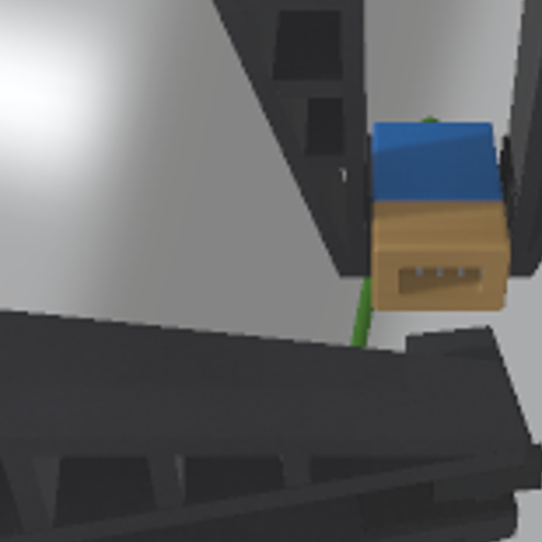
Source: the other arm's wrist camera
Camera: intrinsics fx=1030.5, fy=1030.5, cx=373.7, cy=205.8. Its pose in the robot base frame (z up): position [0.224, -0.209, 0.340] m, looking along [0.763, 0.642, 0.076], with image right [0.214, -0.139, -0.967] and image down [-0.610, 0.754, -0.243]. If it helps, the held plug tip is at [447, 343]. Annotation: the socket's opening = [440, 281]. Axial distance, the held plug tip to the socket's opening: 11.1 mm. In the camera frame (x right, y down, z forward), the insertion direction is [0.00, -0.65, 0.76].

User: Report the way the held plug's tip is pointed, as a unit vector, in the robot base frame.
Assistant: [0.93, 0.10, 0.35]
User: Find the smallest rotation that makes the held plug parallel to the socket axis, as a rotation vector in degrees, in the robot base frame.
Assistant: [1, 8, -6]
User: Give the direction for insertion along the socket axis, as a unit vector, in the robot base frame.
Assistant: [0.98, 0.00, 0.22]
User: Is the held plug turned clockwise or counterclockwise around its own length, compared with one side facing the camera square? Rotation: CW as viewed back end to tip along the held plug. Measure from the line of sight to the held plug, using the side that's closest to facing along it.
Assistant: Clockwise
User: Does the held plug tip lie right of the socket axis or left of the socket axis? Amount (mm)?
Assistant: 0.4 mm right
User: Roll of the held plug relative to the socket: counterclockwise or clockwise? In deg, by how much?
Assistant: 0 deg
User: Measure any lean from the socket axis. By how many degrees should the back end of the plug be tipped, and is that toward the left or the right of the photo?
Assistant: 9°, toward the left.
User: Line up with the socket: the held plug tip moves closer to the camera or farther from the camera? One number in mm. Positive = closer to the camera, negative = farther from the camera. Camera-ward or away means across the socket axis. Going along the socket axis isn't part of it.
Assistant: 1.0
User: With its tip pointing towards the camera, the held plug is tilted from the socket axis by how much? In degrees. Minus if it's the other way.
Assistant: -4
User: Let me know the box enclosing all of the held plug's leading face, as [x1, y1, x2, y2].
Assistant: [404, 323, 491, 362]
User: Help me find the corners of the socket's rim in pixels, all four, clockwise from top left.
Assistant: [398, 267], [484, 267], [481, 295], [397, 295]
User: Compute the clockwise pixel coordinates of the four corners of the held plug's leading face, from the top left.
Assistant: [405, 333], [491, 323], [489, 353], [404, 362]
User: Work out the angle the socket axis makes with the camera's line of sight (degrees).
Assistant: 45
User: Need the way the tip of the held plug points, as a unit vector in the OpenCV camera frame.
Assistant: [-0.15, -0.58, 0.80]
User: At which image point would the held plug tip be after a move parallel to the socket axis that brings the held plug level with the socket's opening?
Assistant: [443, 286]
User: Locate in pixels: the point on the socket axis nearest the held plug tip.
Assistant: [444, 338]
